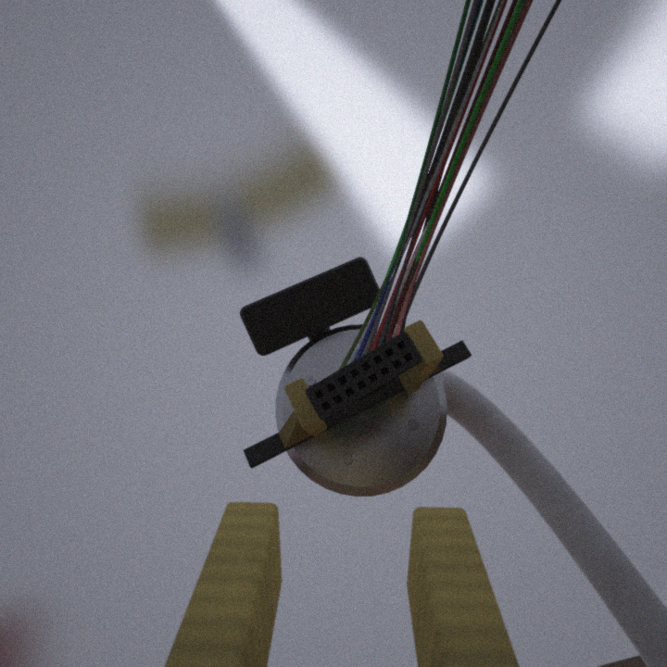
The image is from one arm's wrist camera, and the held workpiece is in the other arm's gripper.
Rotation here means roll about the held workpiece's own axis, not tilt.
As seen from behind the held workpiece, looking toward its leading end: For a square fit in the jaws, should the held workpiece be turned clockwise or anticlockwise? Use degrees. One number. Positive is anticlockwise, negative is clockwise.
4
